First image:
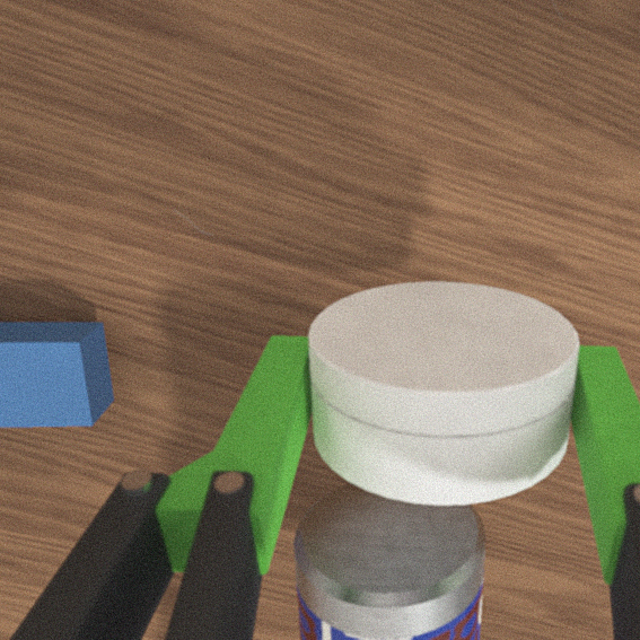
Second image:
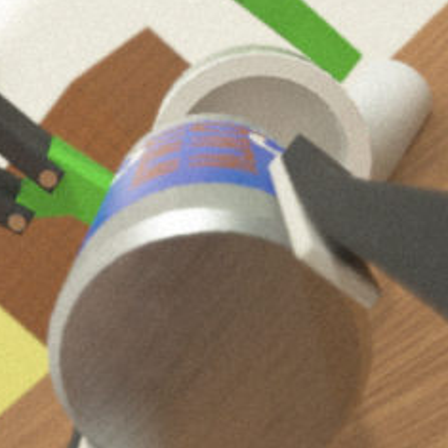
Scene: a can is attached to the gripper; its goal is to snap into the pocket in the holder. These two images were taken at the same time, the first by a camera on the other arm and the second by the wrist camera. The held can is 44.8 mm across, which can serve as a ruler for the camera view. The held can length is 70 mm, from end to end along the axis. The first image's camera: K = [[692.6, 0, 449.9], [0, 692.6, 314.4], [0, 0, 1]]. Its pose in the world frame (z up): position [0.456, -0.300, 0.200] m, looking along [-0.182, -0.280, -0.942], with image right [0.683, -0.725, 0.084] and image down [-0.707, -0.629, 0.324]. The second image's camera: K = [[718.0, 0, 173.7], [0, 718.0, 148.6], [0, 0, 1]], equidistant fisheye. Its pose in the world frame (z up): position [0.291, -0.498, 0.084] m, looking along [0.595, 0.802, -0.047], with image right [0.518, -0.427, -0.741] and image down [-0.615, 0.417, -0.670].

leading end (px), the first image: (391, 527)
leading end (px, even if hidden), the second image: (210, 209)
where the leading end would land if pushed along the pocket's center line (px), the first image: (390, 443)
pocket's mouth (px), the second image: (260, 166)
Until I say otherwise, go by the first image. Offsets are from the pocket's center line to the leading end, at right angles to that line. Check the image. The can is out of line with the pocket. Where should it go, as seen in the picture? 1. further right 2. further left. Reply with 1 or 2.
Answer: 1
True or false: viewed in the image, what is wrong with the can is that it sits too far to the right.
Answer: False
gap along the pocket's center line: 23.3 mm
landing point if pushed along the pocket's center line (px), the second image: (210, 181)
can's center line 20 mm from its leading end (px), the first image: (391, 592)
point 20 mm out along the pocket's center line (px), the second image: (266, 188)
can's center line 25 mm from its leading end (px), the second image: (210, 249)
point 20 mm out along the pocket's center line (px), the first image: (438, 496)
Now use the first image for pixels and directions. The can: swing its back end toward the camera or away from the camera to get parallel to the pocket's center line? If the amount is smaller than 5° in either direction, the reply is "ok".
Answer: ok
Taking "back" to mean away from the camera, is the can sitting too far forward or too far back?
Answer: too far forward
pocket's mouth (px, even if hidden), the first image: (441, 425)
